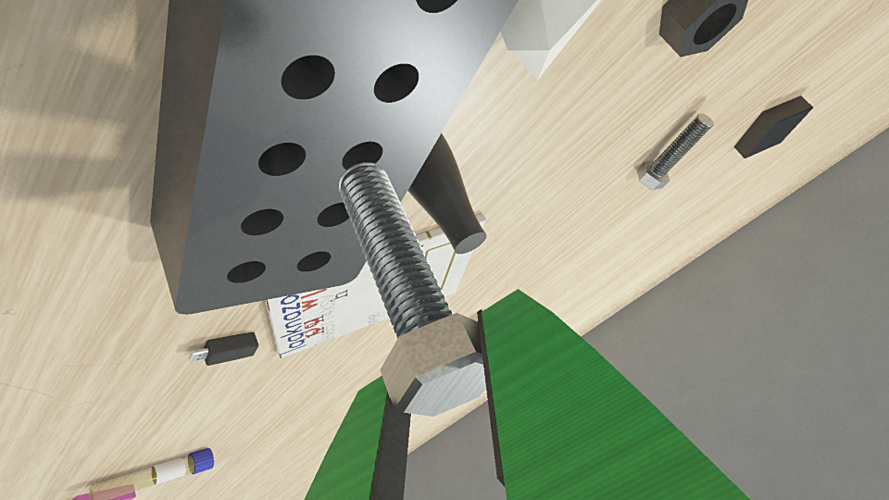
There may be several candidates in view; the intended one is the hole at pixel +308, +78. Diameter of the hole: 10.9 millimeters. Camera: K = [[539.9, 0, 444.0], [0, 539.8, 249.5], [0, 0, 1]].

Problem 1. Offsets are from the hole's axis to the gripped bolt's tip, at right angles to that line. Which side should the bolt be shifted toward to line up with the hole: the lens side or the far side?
the lens side

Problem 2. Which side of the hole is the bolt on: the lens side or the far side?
the far side

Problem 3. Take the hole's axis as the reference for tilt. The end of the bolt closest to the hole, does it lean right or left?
It leans right.

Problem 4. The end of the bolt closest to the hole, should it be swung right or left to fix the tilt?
It should be swung left.

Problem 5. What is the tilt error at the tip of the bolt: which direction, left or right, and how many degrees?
Right, 3°

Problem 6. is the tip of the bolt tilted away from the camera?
yes
